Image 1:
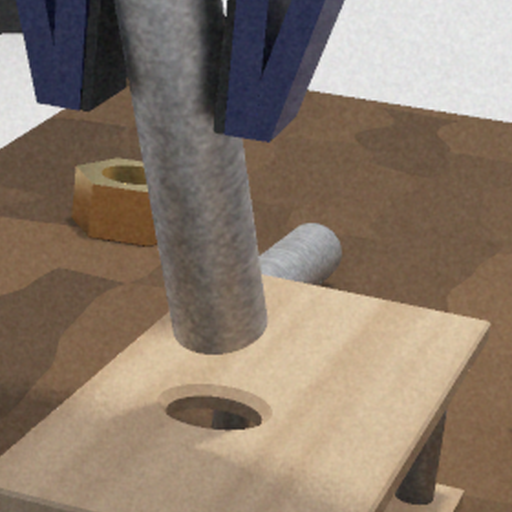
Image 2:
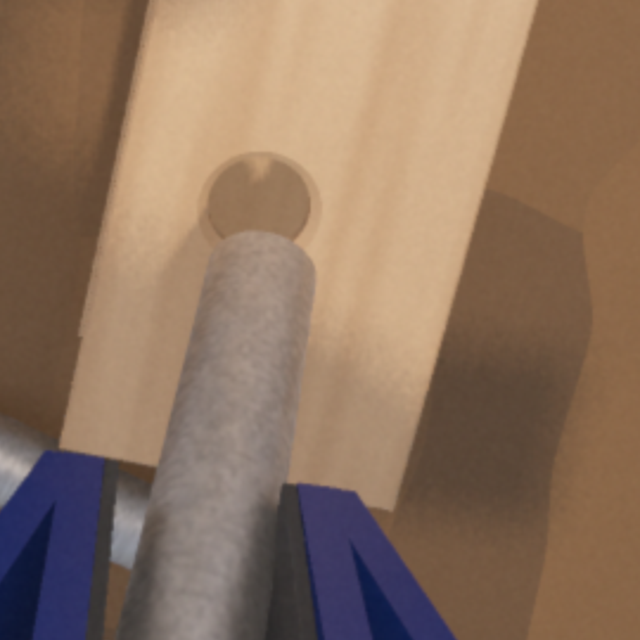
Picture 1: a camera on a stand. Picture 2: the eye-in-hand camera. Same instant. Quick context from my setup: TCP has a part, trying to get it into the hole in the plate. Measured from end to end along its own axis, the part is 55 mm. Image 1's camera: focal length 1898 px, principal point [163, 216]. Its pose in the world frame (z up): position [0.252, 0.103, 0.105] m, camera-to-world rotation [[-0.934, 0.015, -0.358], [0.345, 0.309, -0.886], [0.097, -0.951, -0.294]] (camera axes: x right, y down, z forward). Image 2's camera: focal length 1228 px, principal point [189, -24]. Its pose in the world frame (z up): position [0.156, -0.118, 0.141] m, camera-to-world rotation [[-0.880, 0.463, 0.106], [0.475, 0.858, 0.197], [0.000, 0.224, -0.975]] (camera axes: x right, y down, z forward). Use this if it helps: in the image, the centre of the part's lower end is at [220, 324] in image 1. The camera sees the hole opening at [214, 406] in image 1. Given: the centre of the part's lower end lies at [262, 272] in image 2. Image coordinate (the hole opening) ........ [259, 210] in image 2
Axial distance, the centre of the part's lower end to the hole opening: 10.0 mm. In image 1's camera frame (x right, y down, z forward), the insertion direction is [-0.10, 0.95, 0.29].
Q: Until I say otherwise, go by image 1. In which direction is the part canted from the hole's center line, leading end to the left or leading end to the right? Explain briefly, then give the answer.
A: Leading end at [220, 324]
30 mm back along its center line: [181, 79]
If it were straight, that would be at [251, 46]
The difference has a component of 65.0 px to the left
At about 10.13 px/mm, that's 65.0 / 10.13 = 6.4 mm
Its tail end leans asin(6.4 / 30) = 12° that way, so its leading end points to the right
So: right
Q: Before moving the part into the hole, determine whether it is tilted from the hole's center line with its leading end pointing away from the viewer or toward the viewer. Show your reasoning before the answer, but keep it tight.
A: If it were straight, the part would be seen about 70° from end-on
It's seen about 53° from end-on
Its tail end leans 70 - 53 = 17° toward the viewer, so its leading end points away from the viewer
So: away
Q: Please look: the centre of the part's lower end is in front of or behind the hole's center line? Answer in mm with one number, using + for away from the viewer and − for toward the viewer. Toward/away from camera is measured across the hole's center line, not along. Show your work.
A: Image 1: leading end at [220, 324], hole at [214, 406]
Image 2: leading end at [262, 272], hole at [259, 210]
Let g be the gap along the axis, d the offset away from image 1's camera, and s the offset to the right in image 1
s ≈ -0.4 mm
In image 1 it looks 8.6 mm out along the axis: 0.92 g + 0.38 d = 8.6
In image 2 it looks 5.6 mm out along the axis: 0.41 g - 0.91 d + 0.06 s = 5.6
Solving: g = 10.0 mm, d = -1.7 mm
So: -1.7
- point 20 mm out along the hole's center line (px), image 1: [234, 230]
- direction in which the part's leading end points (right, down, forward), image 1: [0.14, 0.82, 0.55]
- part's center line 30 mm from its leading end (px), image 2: [203, 570]
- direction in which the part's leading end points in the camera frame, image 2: [0.19, -0.52, 0.83]
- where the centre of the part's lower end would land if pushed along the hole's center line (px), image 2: [256, 226]
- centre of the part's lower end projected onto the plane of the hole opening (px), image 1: [210, 412]
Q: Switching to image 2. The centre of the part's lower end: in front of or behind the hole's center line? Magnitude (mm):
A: behind, 1.7 mm
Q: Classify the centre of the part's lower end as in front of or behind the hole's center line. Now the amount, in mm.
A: behind, 1.7 mm
